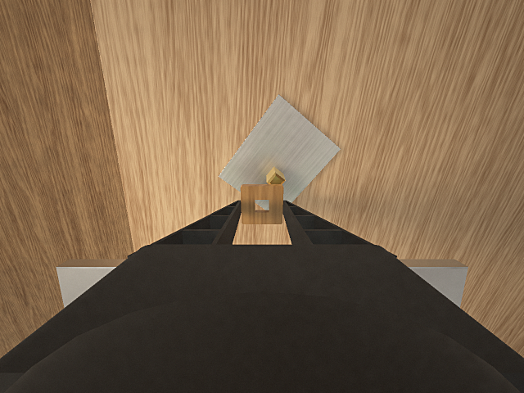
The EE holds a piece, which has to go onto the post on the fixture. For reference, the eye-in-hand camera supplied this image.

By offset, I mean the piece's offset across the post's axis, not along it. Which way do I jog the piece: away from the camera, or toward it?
toward
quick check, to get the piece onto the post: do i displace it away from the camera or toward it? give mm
toward the camera, 18 mm
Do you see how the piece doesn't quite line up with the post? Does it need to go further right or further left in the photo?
It needs to go further right.
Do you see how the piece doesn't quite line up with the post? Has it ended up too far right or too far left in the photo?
It's ended up too far left.
